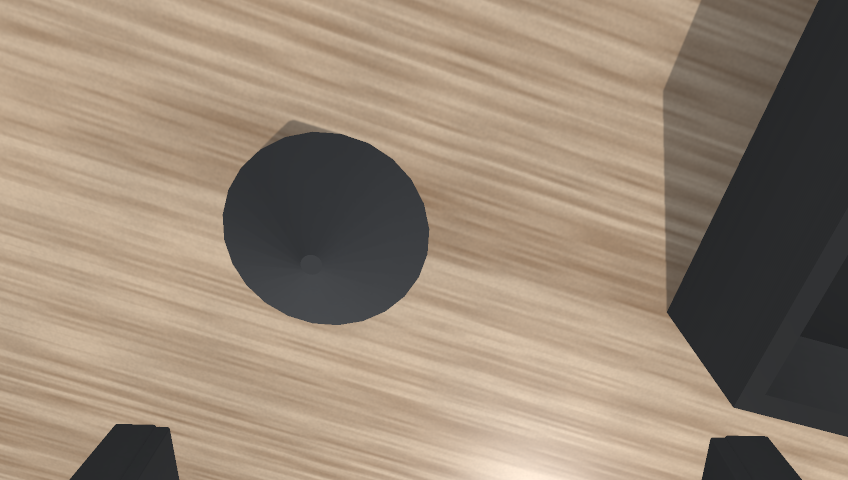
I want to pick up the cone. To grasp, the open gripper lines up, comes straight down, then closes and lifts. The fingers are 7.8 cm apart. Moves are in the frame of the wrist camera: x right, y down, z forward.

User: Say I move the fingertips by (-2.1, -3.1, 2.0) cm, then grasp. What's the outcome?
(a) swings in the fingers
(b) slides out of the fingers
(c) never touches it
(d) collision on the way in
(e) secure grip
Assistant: c

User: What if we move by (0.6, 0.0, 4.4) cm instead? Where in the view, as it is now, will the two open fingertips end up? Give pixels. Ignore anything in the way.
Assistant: (281, 389) and (635, 395)
